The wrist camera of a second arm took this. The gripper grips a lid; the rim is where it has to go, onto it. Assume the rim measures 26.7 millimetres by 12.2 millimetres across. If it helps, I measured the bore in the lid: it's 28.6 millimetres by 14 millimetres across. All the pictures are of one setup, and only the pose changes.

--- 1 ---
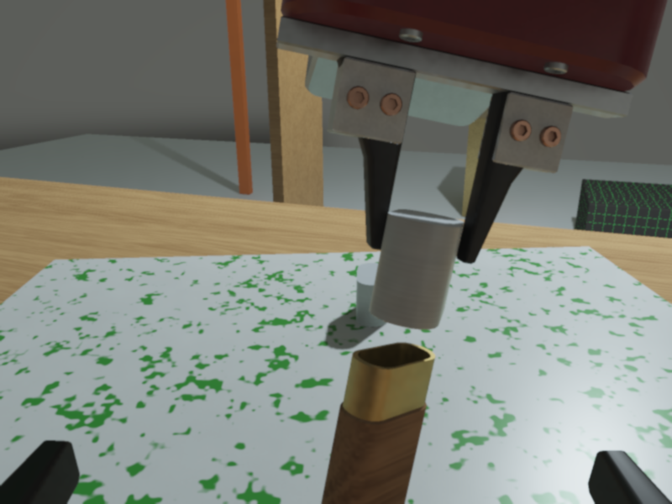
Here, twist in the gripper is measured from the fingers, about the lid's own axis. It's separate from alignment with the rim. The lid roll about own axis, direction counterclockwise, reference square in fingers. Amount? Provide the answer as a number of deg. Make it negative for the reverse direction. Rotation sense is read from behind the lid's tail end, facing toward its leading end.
-24

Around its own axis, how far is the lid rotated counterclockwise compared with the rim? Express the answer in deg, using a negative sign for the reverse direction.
29

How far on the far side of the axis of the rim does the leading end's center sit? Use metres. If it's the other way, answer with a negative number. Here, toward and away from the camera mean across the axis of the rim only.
0.0056

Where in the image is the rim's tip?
[395, 354]

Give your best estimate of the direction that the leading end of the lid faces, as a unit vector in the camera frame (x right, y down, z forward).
[-0.18, 0.97, 0.18]

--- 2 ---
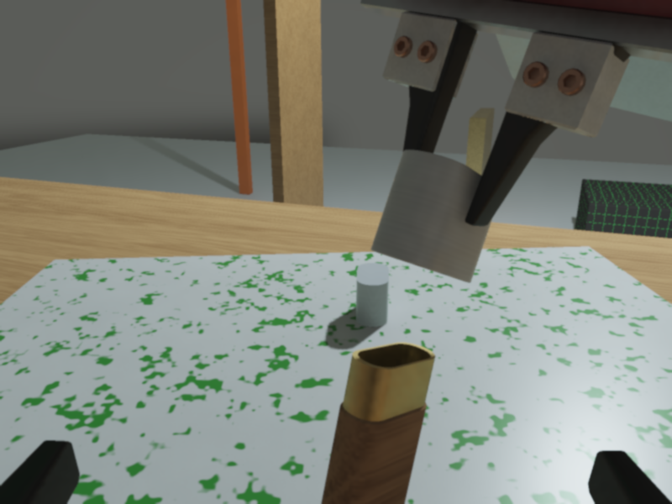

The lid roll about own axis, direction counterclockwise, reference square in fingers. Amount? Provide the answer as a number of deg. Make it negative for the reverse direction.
-2

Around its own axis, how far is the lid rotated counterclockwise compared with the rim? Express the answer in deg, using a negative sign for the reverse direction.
0

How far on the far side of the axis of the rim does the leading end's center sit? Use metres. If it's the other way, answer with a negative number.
0.0010

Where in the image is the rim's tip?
[395, 354]

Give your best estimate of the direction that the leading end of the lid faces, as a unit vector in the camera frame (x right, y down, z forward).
[-0.32, 0.95, 0.02]
